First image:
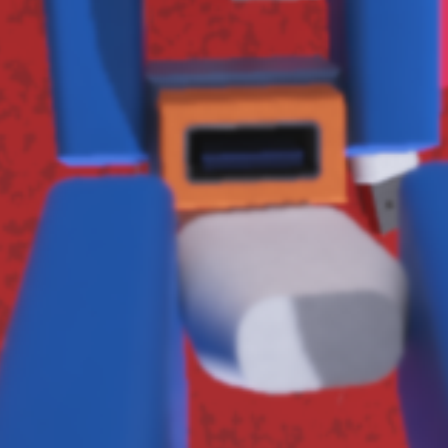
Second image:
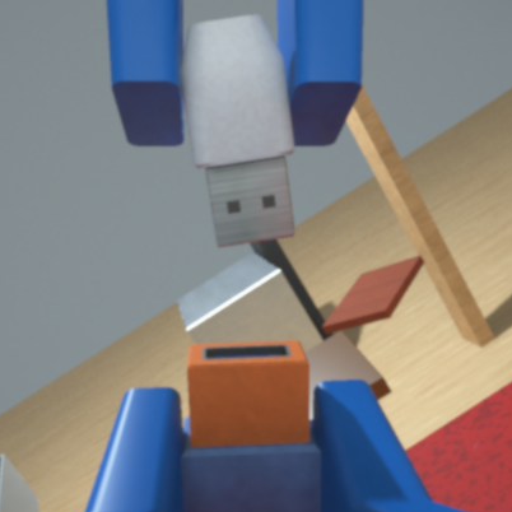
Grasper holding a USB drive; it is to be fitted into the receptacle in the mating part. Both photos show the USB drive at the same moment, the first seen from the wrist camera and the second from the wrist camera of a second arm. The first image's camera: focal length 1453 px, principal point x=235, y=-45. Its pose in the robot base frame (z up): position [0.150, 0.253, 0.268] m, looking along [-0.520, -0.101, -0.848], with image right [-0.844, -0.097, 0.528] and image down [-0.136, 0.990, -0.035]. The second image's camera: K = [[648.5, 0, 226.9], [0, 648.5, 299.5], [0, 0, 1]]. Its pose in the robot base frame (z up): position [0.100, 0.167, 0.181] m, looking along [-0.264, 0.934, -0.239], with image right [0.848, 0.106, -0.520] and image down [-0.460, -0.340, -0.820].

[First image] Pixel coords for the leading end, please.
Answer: x=241, y=230

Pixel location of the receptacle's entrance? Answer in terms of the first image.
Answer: x=252, y=152

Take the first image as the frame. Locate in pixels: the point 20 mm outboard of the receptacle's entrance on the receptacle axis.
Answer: x=266, y=184

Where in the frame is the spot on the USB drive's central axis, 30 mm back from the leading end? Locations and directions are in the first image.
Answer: x=315, y=333

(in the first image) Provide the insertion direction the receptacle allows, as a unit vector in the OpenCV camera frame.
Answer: [-0.04, 0.00, 1.00]

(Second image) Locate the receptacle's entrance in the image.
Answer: x=246, y=352

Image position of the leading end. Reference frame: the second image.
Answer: x=255, y=240

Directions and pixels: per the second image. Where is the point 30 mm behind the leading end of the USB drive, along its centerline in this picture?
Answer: x=226, y=35

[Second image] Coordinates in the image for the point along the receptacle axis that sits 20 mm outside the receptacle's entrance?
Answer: x=242, y=222

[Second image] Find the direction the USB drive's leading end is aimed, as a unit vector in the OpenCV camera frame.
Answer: [0.15, 0.97, 0.21]

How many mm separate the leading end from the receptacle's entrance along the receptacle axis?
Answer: 16.5 mm

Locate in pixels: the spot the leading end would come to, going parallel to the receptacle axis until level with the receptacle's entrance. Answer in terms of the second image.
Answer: x=257, y=342

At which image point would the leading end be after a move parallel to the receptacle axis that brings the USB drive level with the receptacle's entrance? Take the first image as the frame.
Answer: x=232, y=199

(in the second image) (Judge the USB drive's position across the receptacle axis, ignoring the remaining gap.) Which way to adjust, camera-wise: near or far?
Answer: Near.

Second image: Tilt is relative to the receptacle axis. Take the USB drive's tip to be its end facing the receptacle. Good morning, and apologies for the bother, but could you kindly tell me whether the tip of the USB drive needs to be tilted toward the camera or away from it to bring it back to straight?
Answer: Away

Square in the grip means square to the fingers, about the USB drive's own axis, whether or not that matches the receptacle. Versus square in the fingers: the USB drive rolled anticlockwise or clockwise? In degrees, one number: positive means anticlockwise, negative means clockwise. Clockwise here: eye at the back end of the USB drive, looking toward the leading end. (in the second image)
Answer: 0

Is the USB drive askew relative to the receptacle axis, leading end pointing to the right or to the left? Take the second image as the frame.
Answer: Right

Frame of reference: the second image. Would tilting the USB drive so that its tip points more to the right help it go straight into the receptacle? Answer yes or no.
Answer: no

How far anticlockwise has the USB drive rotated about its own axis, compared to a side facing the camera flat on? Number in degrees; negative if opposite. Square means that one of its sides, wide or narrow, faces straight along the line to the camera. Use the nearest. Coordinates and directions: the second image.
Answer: 4

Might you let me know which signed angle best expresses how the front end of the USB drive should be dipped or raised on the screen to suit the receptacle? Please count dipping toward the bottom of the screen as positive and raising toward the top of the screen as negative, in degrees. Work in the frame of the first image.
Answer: +2°
